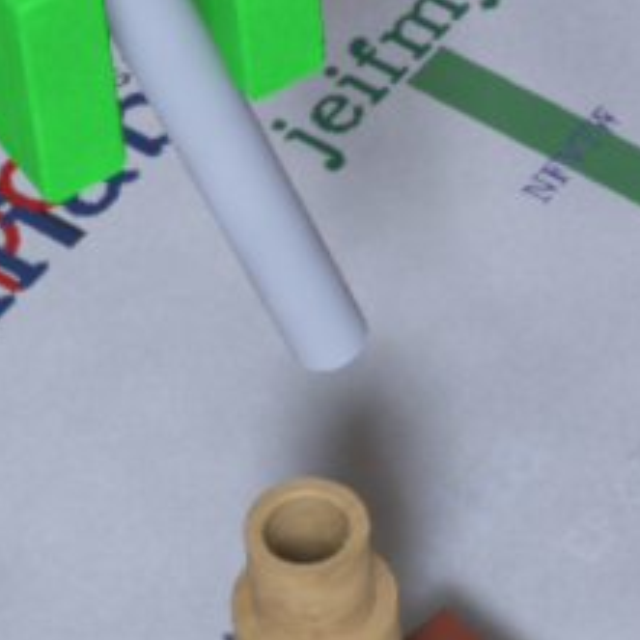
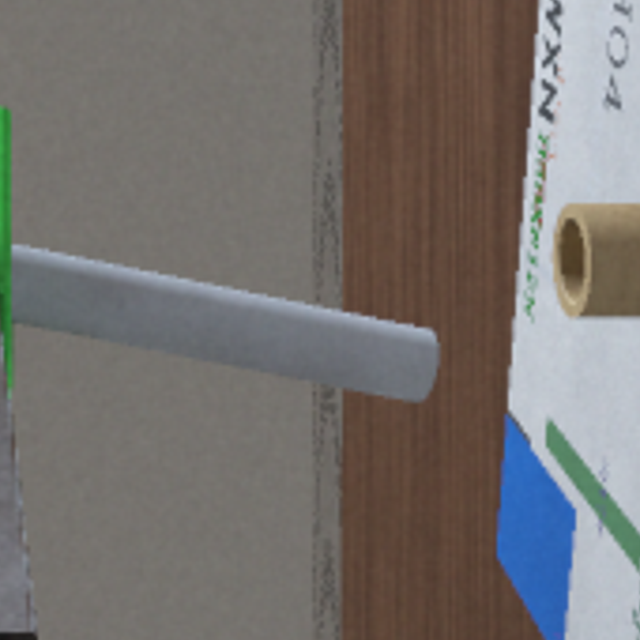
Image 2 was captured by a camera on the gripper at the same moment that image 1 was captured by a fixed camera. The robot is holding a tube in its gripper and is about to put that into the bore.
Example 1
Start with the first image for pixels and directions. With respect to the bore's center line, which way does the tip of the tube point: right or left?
Right
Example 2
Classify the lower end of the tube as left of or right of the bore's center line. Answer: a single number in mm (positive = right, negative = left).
3.8
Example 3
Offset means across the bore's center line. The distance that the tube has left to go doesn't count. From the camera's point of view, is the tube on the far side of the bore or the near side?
The far side
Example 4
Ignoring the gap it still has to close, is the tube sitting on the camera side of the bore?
No
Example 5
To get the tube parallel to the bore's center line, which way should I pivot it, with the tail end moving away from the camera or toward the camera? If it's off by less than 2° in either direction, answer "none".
Away
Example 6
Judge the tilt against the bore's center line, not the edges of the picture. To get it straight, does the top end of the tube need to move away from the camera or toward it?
Away
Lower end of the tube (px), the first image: (328, 335)
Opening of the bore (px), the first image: (305, 527)
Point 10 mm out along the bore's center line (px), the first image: (298, 459)
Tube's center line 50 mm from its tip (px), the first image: (156, 26)
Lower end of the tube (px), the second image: (422, 366)
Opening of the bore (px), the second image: (571, 260)
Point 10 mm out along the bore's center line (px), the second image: (470, 260)
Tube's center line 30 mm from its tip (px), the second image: (132, 307)
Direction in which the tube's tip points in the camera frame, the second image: [0.97, 0.21, 0.15]
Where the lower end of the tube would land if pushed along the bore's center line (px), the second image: (574, 366)
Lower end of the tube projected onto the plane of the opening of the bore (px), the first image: (338, 440)
